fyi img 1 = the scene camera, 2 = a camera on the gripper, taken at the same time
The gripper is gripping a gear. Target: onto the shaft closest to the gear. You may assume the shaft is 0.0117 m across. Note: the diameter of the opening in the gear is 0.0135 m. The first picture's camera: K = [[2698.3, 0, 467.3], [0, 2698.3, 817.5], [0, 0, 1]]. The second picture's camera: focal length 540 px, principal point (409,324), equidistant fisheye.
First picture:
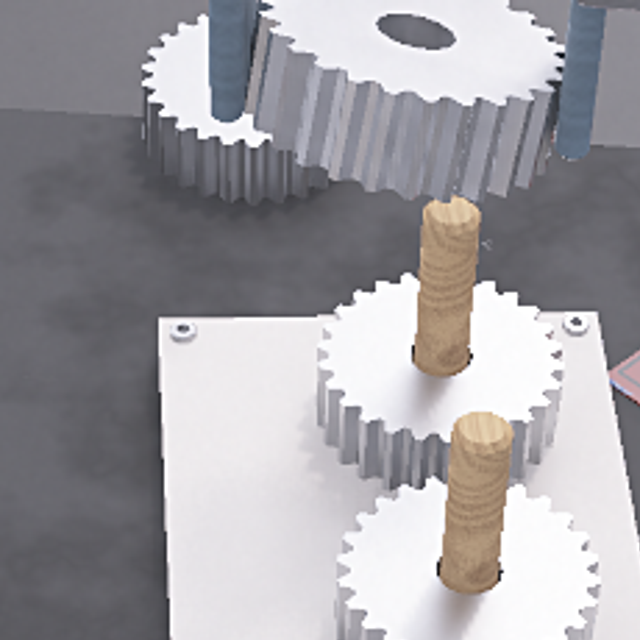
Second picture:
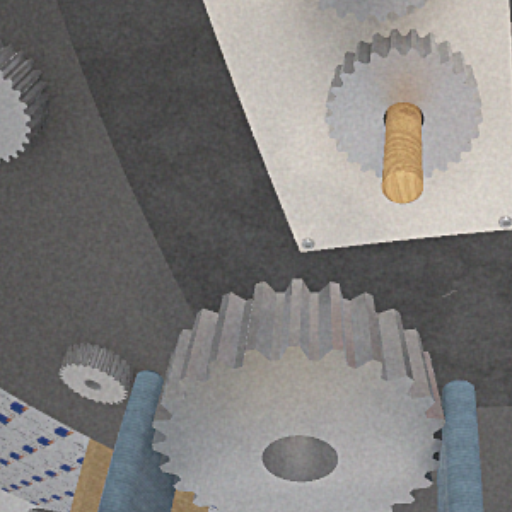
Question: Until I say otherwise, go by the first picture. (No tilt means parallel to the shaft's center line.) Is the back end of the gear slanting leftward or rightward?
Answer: It slants rightward.
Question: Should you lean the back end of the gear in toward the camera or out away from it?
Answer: toward
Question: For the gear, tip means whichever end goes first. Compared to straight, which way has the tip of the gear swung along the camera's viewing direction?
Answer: Toward the camera
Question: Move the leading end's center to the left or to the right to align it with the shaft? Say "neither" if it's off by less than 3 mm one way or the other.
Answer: right
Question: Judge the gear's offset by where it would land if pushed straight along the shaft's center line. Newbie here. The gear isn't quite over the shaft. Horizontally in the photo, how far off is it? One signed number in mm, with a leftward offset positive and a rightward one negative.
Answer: +19.4 mm
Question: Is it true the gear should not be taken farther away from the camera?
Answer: Yes
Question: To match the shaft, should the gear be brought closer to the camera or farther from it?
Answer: Closer
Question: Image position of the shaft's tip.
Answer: (482,426)
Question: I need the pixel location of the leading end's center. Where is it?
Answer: (395,126)
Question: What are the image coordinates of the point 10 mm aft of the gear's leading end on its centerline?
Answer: (407,72)
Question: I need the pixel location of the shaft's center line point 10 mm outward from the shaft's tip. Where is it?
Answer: (486,387)
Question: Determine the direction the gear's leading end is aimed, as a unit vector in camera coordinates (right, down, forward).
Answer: [-0.21, 0.76, 0.61]
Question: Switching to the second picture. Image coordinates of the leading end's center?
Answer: (300,390)
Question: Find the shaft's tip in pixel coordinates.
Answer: (402,190)
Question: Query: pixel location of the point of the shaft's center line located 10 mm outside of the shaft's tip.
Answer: (401,214)
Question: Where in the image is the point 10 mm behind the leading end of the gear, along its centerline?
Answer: (300,429)
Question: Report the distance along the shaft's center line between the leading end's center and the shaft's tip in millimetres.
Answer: 65.4 mm
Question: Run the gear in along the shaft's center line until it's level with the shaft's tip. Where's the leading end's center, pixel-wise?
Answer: (331,184)
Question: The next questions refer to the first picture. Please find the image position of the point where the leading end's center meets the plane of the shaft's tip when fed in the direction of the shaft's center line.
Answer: (381,408)
